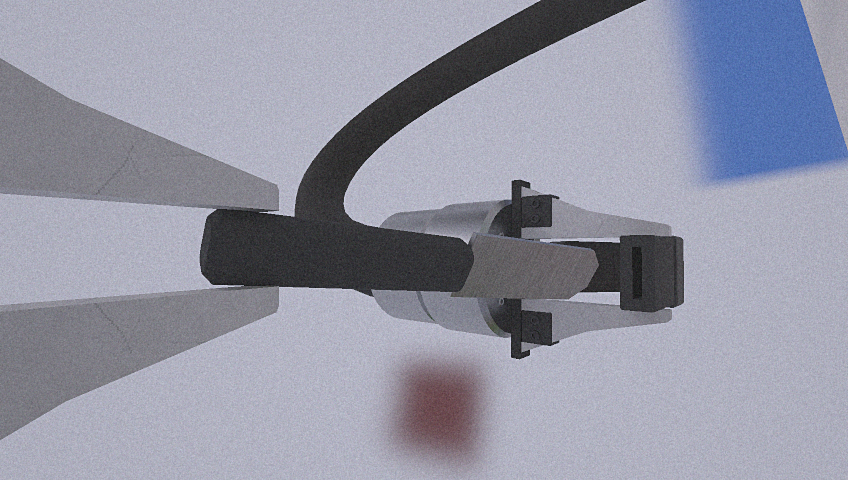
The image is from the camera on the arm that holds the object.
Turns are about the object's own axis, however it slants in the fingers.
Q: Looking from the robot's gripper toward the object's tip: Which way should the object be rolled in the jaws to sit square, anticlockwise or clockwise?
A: anticlockwise

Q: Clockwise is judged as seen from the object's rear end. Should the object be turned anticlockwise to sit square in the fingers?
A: yes

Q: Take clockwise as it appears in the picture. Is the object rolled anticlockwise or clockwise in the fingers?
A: clockwise
